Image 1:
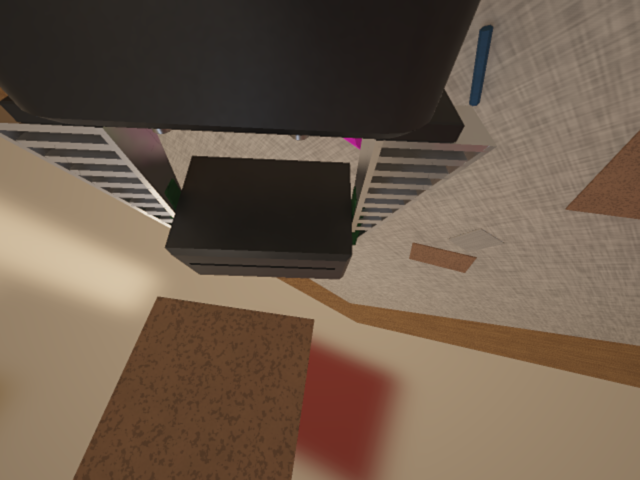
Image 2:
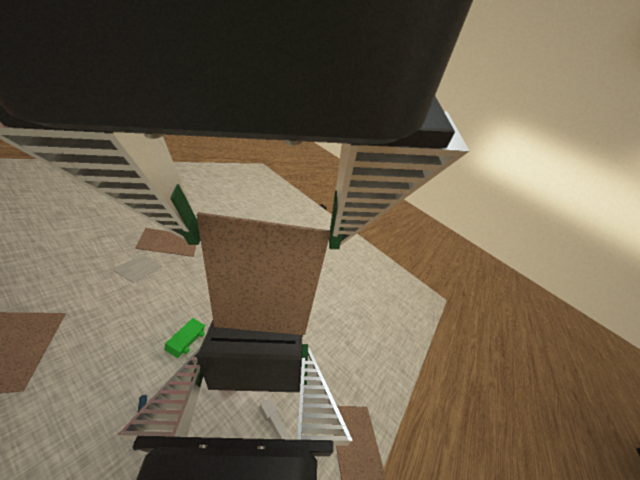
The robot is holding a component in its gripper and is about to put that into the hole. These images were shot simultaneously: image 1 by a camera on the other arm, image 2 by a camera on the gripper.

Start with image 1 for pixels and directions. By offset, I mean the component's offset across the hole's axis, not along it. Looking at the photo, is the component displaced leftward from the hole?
Yes
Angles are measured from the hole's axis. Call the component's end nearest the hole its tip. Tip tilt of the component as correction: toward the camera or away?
As correction, the tip should be tilted 4° toward the camera.
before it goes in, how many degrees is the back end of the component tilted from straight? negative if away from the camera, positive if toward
+4°
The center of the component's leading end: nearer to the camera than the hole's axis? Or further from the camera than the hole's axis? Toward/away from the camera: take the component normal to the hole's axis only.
nearer
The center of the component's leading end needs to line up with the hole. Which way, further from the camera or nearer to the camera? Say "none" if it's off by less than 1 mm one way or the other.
further
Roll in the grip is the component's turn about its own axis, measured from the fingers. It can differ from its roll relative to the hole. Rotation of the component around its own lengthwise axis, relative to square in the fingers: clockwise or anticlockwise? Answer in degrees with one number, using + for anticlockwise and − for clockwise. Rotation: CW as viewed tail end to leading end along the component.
-1
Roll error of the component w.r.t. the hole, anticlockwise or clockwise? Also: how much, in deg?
anticlockwise, 1 degree
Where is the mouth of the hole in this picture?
[262, 266]
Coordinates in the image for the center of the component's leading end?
[235, 308]
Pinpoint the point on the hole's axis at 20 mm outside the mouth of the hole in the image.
[256, 313]
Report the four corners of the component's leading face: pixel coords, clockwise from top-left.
[159, 296], [312, 318], [312, 320], [161, 297]
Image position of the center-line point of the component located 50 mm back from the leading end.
[185, 475]
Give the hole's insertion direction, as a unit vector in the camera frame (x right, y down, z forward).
[0.03, -0.91, 0.41]
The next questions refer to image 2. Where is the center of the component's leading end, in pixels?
[260, 329]
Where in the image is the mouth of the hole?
[253, 340]
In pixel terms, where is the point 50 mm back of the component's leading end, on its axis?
[262, 282]
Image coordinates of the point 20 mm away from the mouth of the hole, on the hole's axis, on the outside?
[250, 323]
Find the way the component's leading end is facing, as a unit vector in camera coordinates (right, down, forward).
[-0.17, 0.77, 0.62]
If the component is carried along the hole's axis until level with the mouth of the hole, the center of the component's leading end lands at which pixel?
[262, 346]
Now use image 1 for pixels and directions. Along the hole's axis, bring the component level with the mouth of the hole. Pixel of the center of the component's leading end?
[242, 262]
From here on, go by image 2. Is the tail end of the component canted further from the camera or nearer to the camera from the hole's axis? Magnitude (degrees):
nearer, 7 degrees
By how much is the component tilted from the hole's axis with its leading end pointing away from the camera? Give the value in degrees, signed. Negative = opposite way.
7
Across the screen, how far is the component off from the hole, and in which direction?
6.1 mm to the right
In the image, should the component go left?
Yes
